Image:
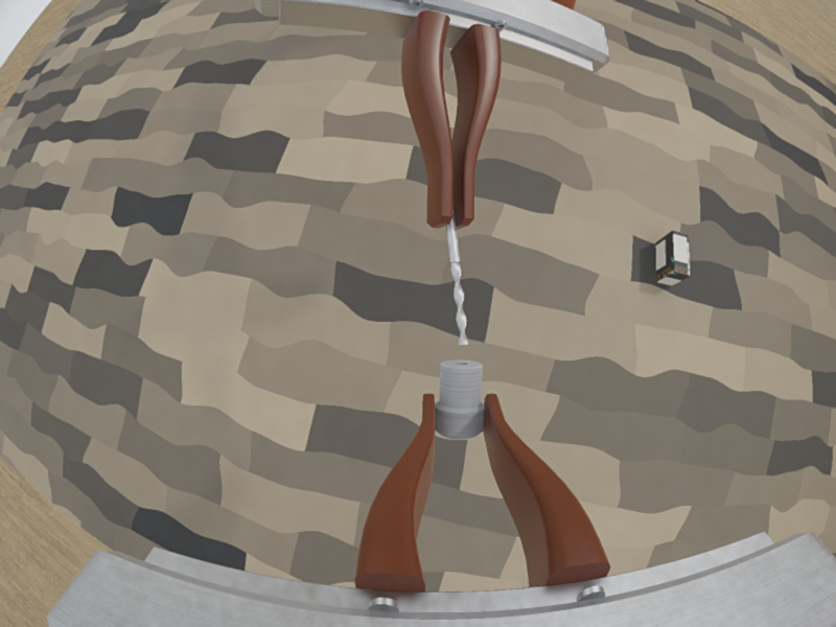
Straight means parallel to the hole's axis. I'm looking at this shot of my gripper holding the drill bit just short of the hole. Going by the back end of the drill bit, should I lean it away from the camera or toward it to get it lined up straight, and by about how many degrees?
Toward the camera, 5°
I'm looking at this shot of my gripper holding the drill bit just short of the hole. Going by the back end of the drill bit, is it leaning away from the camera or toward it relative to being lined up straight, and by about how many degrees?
Away from the camera, 5°
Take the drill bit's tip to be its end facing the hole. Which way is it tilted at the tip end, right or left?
right
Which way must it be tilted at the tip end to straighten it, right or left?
left
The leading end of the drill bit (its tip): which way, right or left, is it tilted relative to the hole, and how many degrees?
Right, 8°
